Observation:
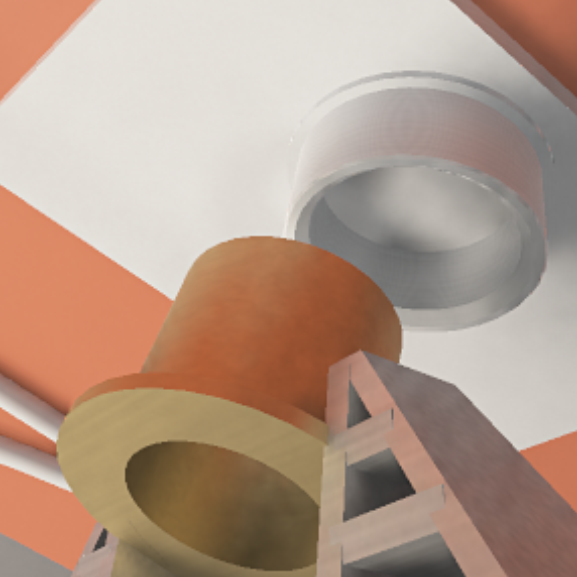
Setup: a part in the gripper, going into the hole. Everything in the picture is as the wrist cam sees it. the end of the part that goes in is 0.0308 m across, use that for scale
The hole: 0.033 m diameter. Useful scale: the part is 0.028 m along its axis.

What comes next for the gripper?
Tilt the part's rear end 6° right and 3° away from the camera, pivoting on its leading end. Move the part 16.1 mm right and 5.8 mm away from the camera. Then guide it straight in.
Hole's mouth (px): (411, 252)
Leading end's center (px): (290, 319)
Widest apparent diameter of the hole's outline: 215 px
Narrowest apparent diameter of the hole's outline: 142 px
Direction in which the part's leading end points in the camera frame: [0.28, -0.56, 0.78]
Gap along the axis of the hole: 20.2 mm
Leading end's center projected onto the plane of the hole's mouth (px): (311, 211)
